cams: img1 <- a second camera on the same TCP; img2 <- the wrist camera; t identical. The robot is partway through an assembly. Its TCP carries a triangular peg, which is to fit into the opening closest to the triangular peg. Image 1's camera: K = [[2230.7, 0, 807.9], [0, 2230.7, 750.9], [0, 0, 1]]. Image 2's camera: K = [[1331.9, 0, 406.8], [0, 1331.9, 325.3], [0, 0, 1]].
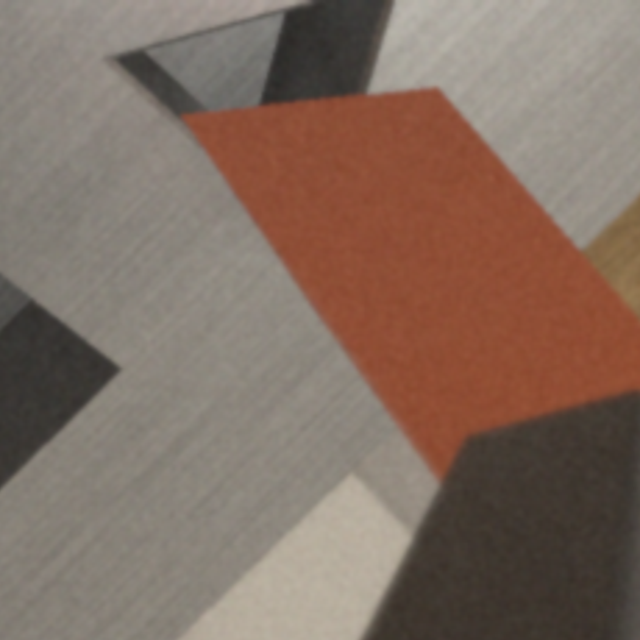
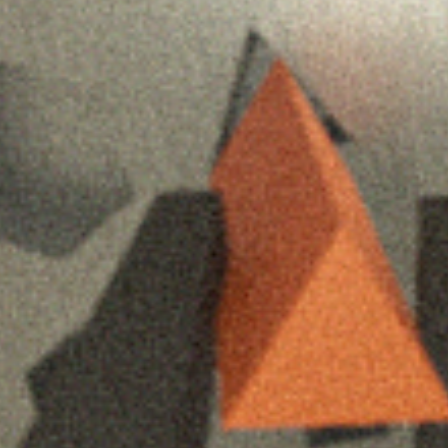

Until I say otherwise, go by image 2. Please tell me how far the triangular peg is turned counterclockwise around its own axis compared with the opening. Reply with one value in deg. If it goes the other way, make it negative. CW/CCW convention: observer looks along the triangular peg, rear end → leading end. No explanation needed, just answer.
-13

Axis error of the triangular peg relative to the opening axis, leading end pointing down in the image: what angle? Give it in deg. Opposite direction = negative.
1

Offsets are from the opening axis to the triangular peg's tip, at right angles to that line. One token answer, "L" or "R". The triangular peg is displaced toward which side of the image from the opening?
R

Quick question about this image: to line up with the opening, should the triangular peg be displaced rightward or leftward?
It should be displaced leftward.

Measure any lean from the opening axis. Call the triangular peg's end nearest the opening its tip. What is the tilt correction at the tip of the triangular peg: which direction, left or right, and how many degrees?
Right, 9°

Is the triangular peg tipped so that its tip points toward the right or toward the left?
Its tip points toward the left.

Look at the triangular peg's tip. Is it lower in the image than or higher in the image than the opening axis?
Lower

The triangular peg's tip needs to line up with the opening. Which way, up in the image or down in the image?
Up
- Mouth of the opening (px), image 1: [276, 100]
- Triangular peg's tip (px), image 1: [311, 170]
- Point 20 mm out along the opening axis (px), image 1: [351, 201]
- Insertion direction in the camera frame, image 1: [-0.44, -0.58, 0.68]
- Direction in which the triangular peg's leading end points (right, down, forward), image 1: [-0.51, -0.65, 0.56]
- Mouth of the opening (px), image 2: [271, 116]
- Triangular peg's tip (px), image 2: [279, 136]
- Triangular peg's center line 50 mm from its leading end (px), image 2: [306, 232]
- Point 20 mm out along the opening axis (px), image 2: [257, 148]
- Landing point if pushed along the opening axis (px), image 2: [284, 122]
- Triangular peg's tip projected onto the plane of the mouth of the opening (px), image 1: [279, 127]

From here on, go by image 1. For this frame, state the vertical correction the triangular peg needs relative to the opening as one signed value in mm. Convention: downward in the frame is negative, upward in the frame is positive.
+2.3 mm
